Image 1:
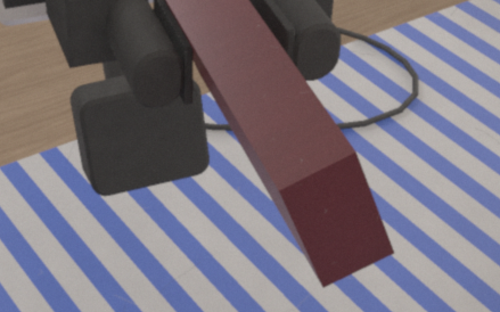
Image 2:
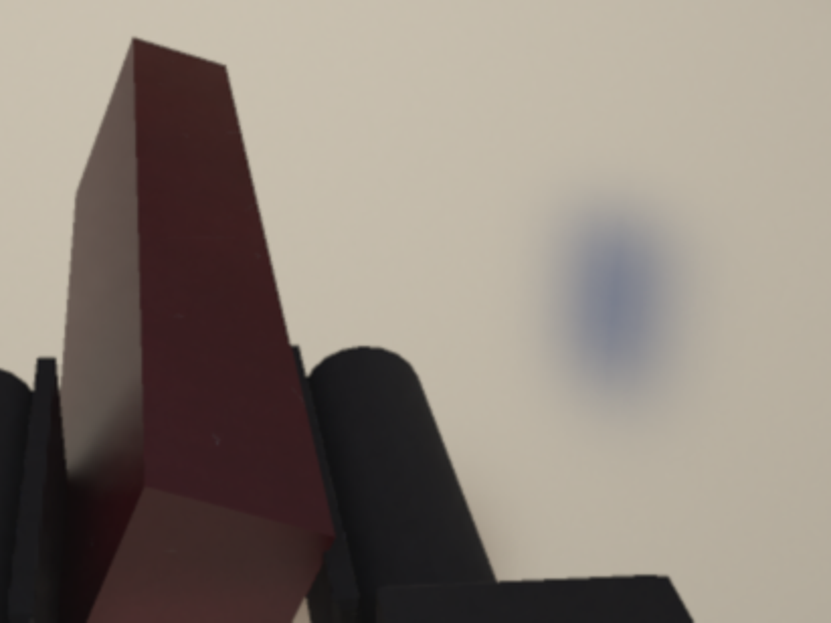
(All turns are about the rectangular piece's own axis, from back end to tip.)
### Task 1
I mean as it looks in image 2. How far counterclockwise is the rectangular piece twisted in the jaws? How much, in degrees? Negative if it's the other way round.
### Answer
-22
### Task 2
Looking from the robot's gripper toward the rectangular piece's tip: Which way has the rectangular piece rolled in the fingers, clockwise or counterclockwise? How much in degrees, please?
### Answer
Clockwise, 22°
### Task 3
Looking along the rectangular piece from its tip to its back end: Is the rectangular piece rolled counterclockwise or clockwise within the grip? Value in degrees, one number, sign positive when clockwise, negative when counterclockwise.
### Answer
-22
